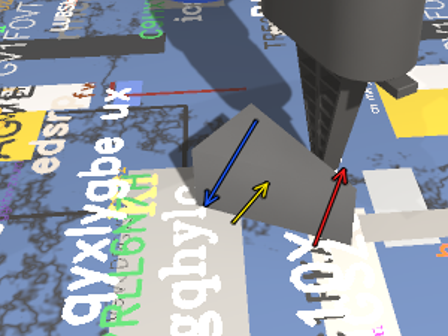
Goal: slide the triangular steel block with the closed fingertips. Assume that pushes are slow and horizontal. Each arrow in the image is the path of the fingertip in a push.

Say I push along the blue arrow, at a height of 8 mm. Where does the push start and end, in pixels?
From [255, 121] to [206, 204]

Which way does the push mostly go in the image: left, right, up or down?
down

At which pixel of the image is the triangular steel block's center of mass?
[264, 173]

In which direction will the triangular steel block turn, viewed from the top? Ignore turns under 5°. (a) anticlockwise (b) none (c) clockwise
a
